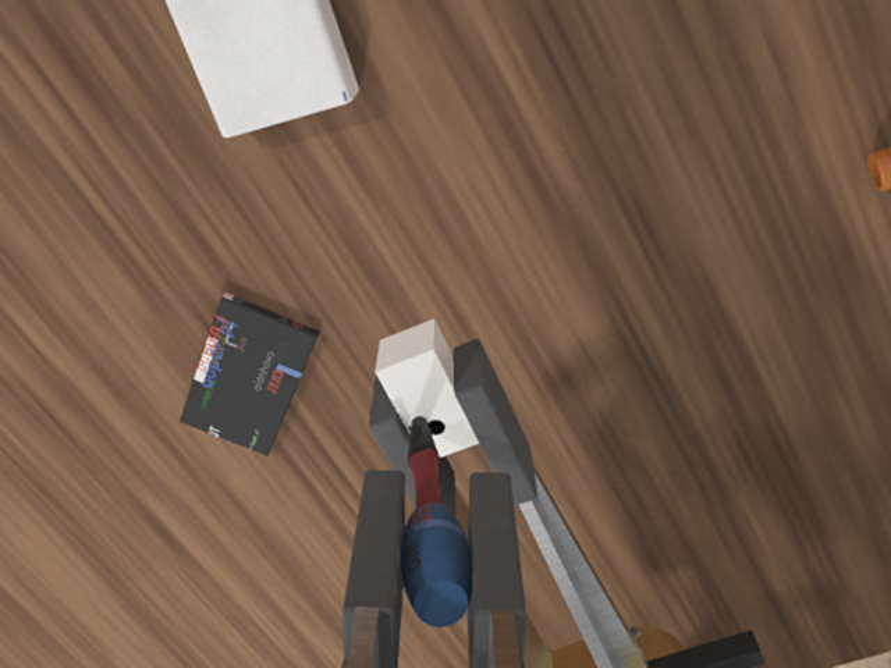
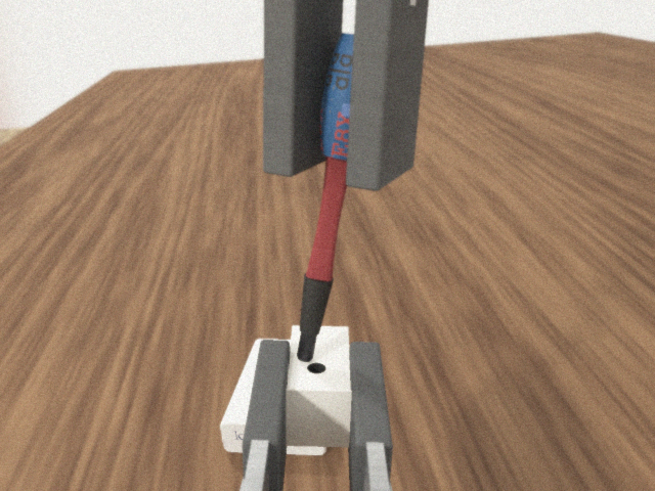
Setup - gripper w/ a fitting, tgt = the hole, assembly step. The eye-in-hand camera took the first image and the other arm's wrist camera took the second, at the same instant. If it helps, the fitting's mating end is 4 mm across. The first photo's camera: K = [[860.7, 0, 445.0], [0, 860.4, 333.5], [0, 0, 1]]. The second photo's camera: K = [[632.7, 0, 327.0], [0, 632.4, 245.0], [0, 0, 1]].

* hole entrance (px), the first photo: (435, 427)
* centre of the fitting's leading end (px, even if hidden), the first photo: (419, 422)
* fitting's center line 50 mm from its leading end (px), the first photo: (431, 526)
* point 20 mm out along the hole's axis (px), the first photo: (434, 477)
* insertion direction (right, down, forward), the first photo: [0.00, -0.45, 0.89]
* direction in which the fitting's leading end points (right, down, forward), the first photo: [-0.07, -0.28, 0.96]
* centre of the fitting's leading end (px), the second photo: (304, 359)
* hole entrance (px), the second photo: (316, 368)
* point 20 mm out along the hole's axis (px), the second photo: (318, 292)
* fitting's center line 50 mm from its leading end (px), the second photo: (341, 151)
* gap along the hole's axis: 0.0005 m
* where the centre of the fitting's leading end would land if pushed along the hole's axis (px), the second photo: (304, 360)
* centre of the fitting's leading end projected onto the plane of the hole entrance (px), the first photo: (419, 421)
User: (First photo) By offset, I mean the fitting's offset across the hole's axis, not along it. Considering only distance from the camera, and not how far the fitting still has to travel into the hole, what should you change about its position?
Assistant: Move it farther from the camera
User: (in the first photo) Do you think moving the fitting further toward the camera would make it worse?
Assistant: Yes
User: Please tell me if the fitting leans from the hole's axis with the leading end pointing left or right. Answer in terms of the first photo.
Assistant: left
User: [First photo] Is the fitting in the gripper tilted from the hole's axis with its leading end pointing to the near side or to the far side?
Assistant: far side
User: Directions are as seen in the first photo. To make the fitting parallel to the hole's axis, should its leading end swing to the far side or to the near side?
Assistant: near side
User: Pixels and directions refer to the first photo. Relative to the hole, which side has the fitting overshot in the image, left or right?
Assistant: Left
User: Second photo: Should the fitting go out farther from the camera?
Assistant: No
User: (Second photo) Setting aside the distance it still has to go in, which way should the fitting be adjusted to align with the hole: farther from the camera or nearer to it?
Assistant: Nearer
